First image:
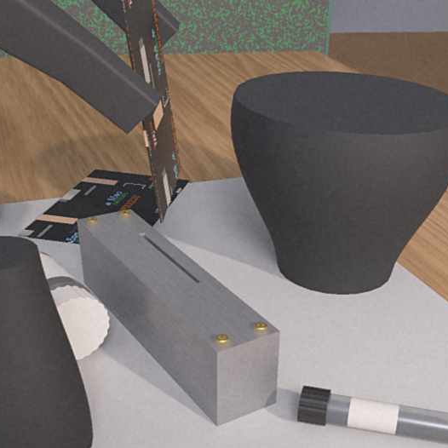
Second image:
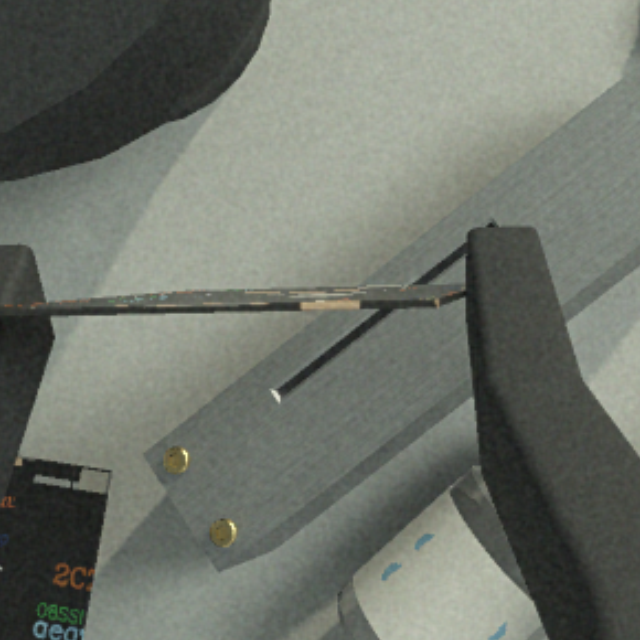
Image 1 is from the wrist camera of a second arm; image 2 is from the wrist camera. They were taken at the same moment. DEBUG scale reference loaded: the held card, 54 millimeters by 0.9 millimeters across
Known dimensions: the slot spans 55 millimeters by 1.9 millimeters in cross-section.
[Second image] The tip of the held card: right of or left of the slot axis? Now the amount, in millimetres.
Left, 2.1 mm
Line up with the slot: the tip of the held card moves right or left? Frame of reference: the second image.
Right
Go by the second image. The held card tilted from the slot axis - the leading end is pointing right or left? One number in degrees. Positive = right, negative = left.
-4
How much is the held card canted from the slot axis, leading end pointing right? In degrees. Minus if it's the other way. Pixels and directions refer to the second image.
-4
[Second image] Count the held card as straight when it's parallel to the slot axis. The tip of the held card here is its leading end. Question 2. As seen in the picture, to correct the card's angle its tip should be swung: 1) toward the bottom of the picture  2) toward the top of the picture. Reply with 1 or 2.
1
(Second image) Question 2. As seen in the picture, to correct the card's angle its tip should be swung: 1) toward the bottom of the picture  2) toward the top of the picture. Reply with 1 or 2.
1
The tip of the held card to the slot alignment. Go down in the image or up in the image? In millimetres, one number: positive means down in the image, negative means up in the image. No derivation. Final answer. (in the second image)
1.6
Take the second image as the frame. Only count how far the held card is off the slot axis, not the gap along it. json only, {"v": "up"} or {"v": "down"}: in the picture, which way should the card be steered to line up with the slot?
{"v": "down"}
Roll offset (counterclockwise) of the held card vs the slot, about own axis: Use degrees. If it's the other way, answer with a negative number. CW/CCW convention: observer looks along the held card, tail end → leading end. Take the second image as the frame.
-36
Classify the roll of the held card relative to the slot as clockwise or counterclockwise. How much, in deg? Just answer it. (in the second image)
Clockwise, 36 degrees
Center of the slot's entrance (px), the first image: (169, 256)
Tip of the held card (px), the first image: (171, 194)
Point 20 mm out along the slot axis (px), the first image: (167, 215)
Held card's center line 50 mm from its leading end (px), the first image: (151, 77)
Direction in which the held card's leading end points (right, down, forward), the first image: [0.04, 0.81, 0.59]
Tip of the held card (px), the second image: (336, 289)
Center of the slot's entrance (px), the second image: (385, 309)
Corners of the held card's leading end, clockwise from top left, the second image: (195, 290), (481, 283), (481, 288), (195, 295)
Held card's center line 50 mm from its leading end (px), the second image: (266, 298)
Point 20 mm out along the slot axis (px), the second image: (361, 302)
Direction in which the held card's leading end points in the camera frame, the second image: [0.10, 0.08, 0.99]
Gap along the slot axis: 29.4 mm
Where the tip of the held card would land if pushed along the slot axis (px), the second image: (374, 301)
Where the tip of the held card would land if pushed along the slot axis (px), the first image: (173, 254)
